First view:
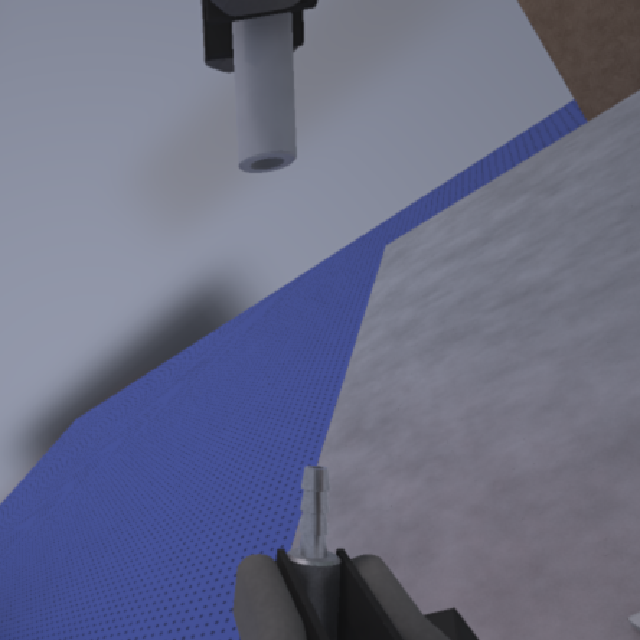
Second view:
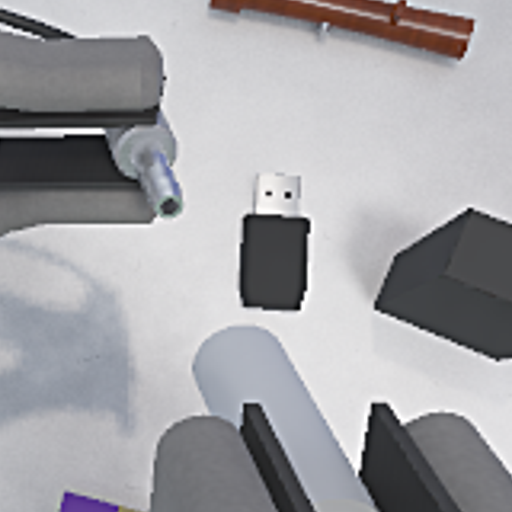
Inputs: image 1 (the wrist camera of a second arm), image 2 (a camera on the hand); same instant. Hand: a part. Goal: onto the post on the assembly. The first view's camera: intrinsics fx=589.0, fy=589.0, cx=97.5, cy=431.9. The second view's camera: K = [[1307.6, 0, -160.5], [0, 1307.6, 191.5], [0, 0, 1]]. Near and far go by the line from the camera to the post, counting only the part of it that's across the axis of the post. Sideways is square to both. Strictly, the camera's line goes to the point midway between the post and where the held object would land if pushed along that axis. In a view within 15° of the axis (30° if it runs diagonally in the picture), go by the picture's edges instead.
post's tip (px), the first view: [316, 467]
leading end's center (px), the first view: [267, 163]
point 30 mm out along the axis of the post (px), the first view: [323, 299]
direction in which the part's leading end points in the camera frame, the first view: [0.07, 0.99, 0.09]
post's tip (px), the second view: [169, 206]
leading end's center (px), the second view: [237, 362]
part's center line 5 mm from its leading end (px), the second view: [251, 389]
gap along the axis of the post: 52 mm
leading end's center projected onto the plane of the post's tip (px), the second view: [141, 138]
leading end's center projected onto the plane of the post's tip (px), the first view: [258, 470]

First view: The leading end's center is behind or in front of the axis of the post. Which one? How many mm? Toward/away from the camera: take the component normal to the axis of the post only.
7 mm in front

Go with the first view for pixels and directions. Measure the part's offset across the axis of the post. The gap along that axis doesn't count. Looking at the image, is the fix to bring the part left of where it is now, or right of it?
The fix is to bring it right.

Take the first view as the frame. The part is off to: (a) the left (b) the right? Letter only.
a

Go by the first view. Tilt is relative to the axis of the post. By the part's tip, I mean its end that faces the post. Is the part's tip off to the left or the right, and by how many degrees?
The right, 4°
